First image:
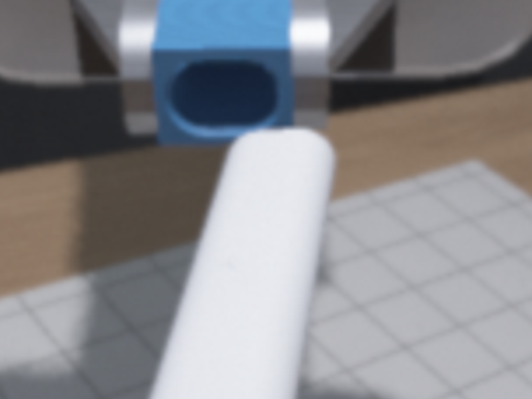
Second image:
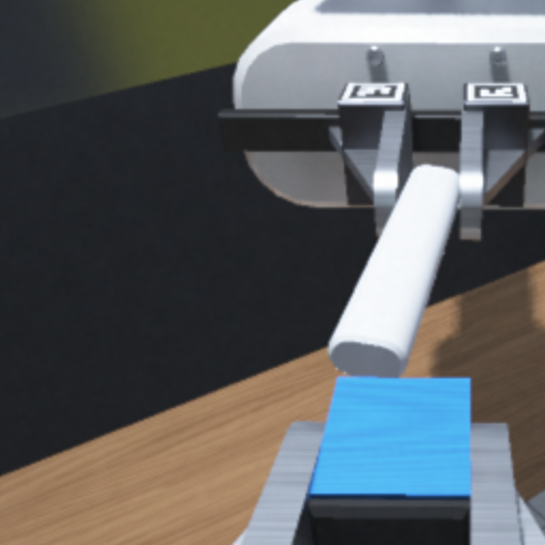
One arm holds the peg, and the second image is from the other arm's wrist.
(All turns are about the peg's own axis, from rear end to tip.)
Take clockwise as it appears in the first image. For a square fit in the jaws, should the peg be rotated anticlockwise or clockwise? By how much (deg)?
Clockwise, 7 deg
